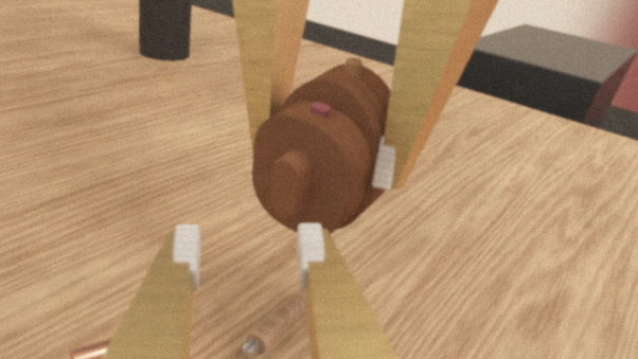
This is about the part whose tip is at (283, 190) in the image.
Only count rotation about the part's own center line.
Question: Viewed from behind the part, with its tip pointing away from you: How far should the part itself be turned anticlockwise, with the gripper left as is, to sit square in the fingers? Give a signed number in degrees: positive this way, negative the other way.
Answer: -14.0
